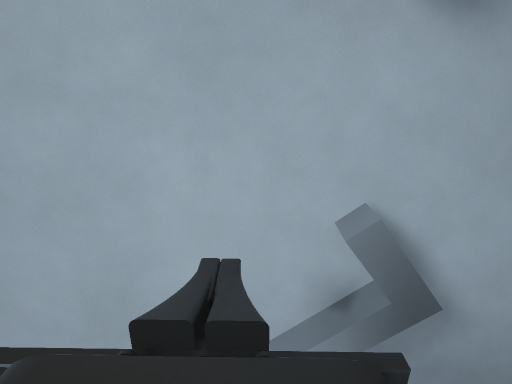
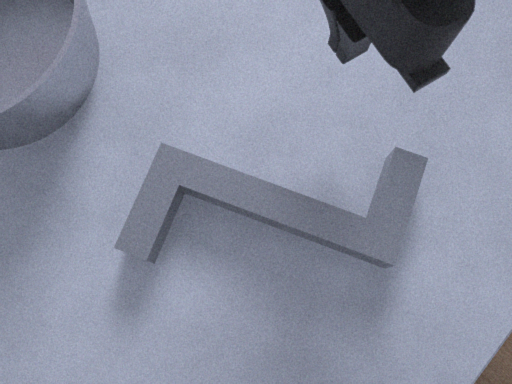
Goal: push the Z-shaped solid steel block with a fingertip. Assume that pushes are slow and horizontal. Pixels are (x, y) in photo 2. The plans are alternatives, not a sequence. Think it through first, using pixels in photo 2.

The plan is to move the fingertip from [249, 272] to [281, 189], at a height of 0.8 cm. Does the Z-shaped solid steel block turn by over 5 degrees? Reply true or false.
Center of mass: [273, 205]
Looking along the push, its line passes 0.1 cm right of the center of mass.
That leaves almost no lever to turn it.
Answer: false

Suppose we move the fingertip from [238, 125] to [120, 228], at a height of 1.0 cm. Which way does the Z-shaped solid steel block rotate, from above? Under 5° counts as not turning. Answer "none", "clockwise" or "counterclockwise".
Center of mass: [273, 205]
Looking along the push, its line passes 5.4 cm right of the center of mass.
Pushing on the right turns it counterclockwise.
Answer: counterclockwise

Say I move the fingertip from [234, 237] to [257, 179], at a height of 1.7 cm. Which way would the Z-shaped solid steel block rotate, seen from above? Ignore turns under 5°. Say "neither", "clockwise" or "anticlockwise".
Center of mass: [273, 205]
Looking along the push, its line passes 1.5 cm left of the center of mass.
Pushing on the left turns it clockwise.
Answer: clockwise

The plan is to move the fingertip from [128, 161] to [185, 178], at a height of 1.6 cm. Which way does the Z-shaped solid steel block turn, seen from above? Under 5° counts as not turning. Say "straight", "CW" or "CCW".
Center of mass: [273, 205]
Looking along the push, its line passes 0.1 cm right of the center of mass.
That leaves almost no lever to turn it.
Answer: straight

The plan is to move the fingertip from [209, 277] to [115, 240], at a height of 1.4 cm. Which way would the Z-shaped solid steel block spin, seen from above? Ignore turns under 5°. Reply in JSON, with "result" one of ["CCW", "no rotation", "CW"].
Center of mass: [273, 205]
Looking along the push, its line passes 5.5 cm left of the center of mass.
Pushing on the left turns it clockwise.
Answer: {"result": "CW"}

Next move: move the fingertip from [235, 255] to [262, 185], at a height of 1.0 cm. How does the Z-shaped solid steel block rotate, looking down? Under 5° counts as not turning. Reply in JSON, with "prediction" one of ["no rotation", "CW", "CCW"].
Center of mass: [273, 205]
Looking along the push, its line passes 1.1 cm left of the center of mass.
Pushing on the left turns it clockwise.
Answer: {"prediction": "CW"}

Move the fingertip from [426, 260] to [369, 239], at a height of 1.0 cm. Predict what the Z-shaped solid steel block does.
Center of mass: [273, 205]
Looking along the push, its line passes 0.1 cm right of the center of mass.
That leaves almost no lever to turn it.
Answer: It slides along with almost no turn.
